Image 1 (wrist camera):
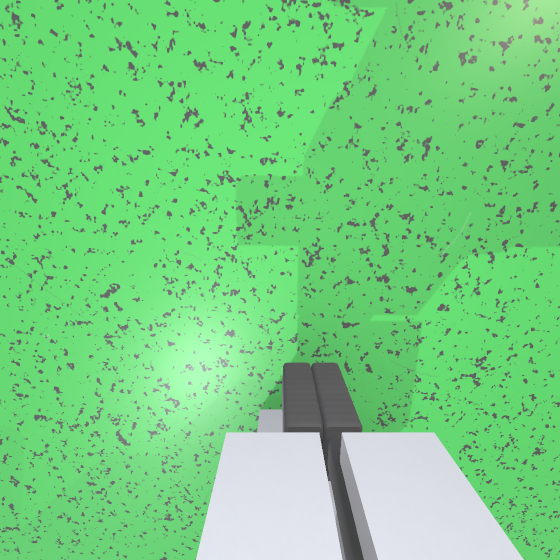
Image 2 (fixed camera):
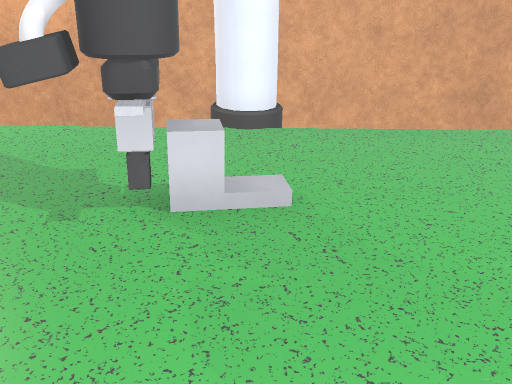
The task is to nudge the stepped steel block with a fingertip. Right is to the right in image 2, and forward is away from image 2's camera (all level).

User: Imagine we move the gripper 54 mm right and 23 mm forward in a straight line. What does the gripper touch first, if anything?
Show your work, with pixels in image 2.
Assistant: Path of the gripper's tip: [140, 185] to [217, 176]
Height above the table: 15 mm to 15 mm
After 10 mm, a finger hits the stepped steel block at [168, 135].
Answer: The stepped steel block
